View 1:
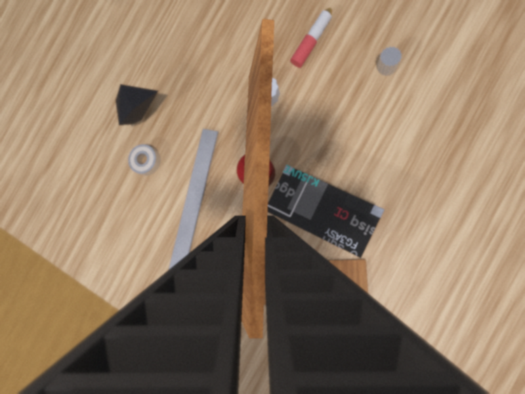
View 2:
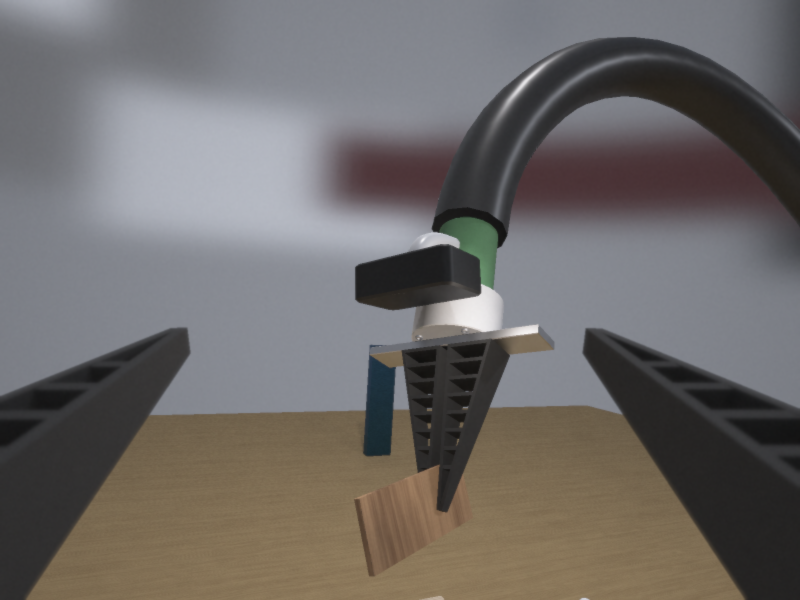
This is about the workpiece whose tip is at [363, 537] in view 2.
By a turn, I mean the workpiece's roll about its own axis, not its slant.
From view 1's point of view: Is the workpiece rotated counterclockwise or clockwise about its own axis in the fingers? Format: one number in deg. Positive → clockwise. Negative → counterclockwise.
7

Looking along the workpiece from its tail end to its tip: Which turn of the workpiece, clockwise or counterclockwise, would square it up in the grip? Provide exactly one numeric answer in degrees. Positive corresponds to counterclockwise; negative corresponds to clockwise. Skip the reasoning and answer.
7
